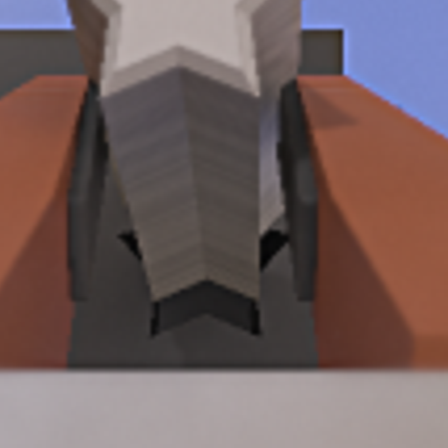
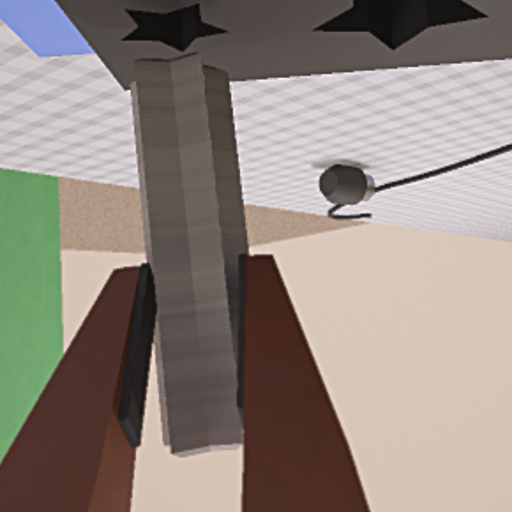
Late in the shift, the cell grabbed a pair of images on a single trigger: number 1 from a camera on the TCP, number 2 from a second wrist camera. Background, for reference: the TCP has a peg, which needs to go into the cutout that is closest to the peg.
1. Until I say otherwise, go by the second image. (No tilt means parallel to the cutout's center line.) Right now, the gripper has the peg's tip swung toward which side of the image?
Left

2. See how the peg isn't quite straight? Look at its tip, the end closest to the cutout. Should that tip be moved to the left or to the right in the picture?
Right

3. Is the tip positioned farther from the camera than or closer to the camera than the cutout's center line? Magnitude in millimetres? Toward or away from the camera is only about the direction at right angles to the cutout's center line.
2 mm farther

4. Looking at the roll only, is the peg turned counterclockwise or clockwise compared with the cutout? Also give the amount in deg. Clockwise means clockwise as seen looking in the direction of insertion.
0°
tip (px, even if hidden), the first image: (206, 234)
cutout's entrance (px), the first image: (205, 262)
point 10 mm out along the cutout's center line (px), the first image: (206, 244)
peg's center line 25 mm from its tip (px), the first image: (199, 177)
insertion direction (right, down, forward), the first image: [0.00, 0.30, 0.95]
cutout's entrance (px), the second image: (172, 28)
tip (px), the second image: (175, 67)
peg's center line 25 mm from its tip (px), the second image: (187, 181)
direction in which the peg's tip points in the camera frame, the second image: [-0.13, -0.98, 0.16]
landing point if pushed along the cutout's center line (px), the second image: (173, 32)
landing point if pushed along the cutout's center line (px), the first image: (205, 248)

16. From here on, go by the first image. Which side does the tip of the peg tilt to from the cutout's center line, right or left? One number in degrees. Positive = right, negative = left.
2

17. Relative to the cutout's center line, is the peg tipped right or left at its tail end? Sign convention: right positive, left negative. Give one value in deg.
-2

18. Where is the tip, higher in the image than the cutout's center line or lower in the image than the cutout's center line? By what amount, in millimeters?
2 mm higher

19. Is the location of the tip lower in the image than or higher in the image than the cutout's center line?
higher

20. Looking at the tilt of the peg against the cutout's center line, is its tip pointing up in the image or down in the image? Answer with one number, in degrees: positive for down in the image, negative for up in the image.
1
